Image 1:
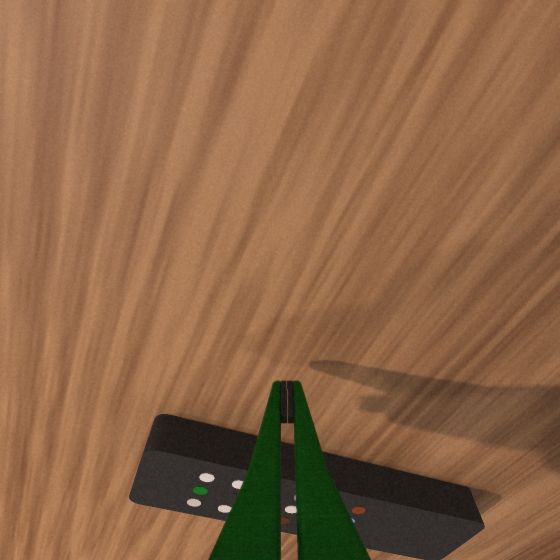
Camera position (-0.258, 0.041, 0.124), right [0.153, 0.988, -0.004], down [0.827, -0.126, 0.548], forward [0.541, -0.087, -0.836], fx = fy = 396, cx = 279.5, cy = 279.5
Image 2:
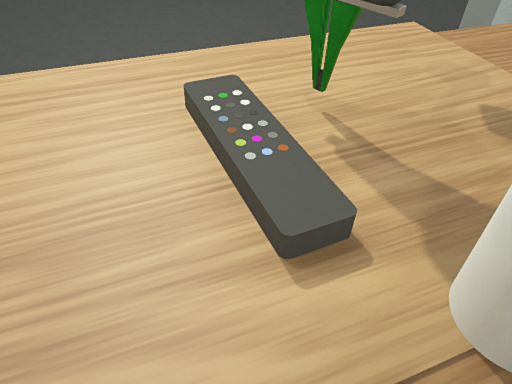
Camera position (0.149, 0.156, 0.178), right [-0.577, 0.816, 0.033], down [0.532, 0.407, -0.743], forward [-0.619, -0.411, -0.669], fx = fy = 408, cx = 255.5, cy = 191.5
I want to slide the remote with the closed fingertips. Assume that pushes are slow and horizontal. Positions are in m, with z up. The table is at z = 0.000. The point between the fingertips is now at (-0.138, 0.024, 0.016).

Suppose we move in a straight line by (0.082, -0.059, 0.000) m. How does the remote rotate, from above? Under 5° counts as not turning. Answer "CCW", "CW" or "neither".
CCW

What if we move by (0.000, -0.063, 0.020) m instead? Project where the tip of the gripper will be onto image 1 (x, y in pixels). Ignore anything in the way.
(119, 442)
